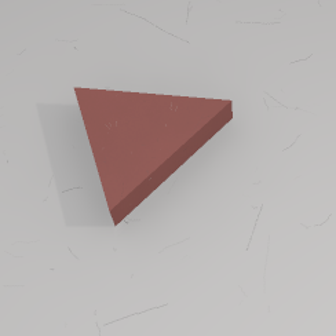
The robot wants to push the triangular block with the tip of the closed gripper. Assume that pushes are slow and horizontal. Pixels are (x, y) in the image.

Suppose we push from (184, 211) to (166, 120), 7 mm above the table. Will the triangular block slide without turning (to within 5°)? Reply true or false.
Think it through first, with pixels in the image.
In the image, it goes mostly up.
The center of mass is at (140, 138).
The push's line passes right of the center of mass.
Pushing up, right of the center of mass, turns it counterclockwise.
Answer: false
